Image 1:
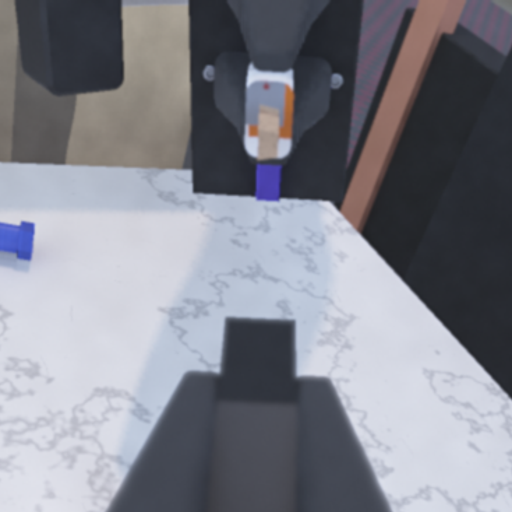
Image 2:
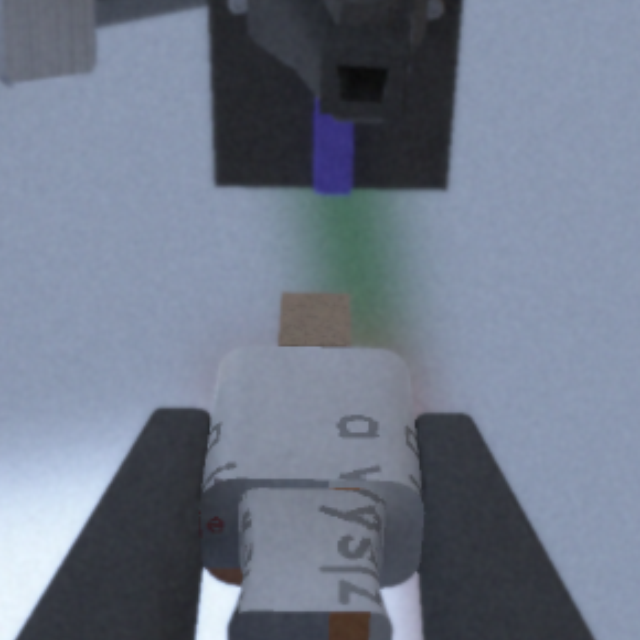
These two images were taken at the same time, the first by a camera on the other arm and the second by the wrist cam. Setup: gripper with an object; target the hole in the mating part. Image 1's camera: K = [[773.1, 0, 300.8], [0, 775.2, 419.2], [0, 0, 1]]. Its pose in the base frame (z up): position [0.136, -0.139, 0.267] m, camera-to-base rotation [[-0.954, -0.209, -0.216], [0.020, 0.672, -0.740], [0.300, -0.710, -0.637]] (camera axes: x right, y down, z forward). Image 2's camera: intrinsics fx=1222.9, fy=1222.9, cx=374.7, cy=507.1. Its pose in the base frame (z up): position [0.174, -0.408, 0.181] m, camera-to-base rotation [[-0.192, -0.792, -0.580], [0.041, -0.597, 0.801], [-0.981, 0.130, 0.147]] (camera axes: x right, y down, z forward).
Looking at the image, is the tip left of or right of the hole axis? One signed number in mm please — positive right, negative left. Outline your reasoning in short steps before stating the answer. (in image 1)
Tip at [268, 145], hole at [259, 352]
Gap along the axis ≈ 69.6 mm
Pushed straight in, it lands at [260, 350]
Its miss has a component of 1.3 px right
Scale that way ≈ 6.92 px/mm
Offset = 1.3 / 6.92 = 0.2 mm
Answer: 0.2

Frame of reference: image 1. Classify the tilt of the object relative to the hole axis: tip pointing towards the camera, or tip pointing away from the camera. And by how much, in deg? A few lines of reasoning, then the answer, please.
Tip at [268, 145]
30 mm back along its center line: [269, 102]
If it were straight, that would be at [270, 91]
The difference has a component of 11.2 px away from the camera
At about 4.24 px/mm, that's 11.2 / 4.24 = 2.6 mm
Its rear end leans asin(2.6 / 30) = 5° that way, so its tip points towards the camera
Answer: 5° towards
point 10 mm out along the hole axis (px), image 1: [260, 311]
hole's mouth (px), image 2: [362, 85]
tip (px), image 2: [315, 311]
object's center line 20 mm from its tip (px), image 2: [313, 419]
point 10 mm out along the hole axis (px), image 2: [358, 108]
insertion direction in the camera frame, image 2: [0.06, -0.60, 0.80]
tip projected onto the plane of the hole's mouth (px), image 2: [361, 86]

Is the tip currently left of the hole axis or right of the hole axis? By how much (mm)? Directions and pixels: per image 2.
0.2 mm left

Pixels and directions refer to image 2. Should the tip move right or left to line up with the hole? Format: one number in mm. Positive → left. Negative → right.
-0.2
